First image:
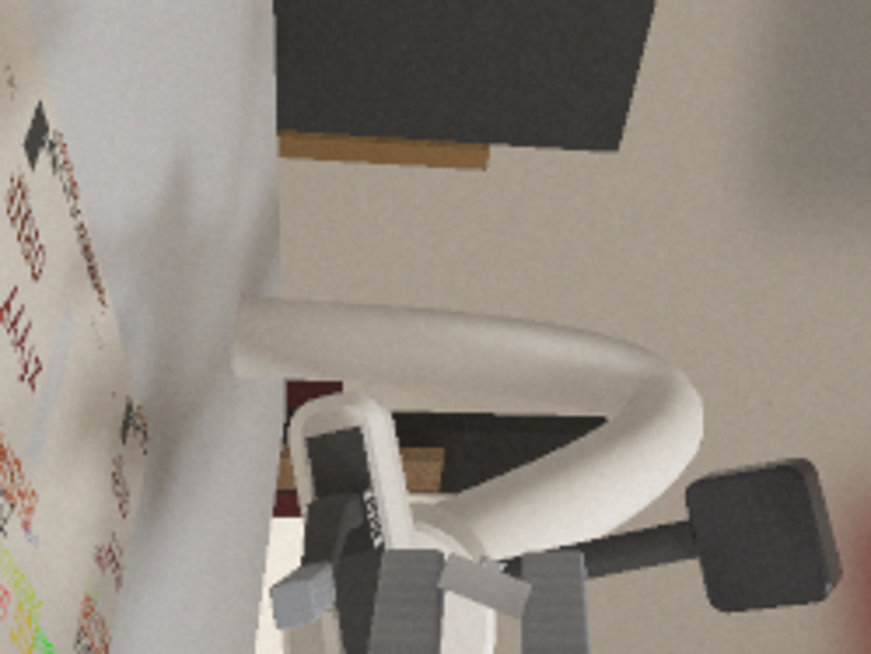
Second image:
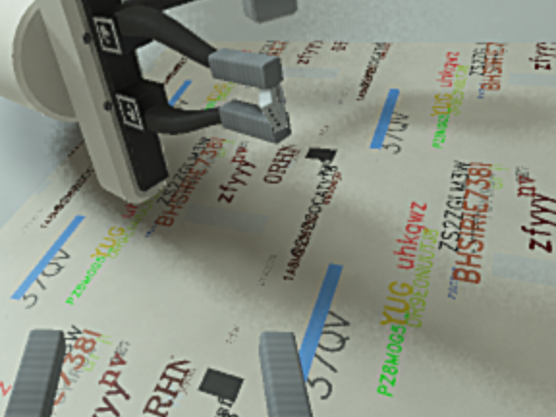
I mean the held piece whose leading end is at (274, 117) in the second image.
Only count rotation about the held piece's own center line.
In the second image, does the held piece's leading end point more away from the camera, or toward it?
toward
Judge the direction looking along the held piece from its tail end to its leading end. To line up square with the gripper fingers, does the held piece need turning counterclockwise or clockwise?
counterclockwise
